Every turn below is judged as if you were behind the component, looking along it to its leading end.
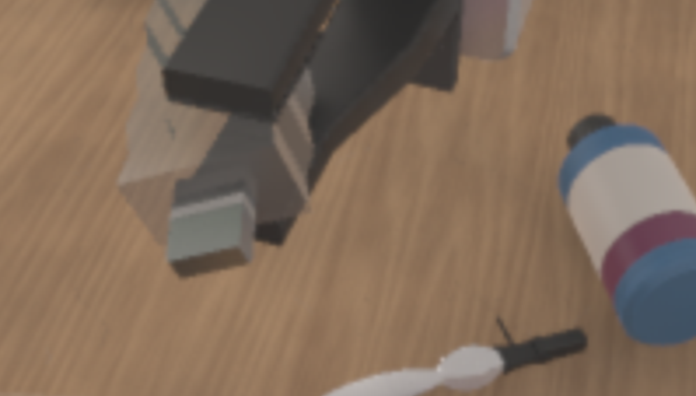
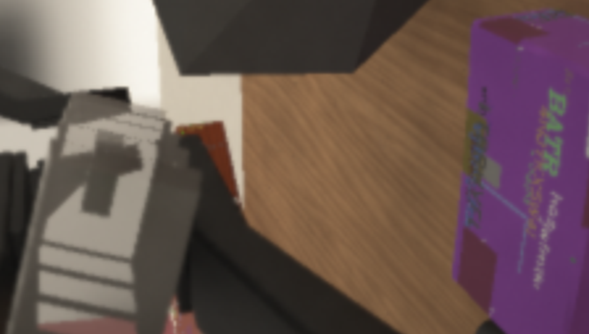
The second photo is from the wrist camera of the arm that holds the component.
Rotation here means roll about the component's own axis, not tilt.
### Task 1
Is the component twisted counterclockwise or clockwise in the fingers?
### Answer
Clockwise
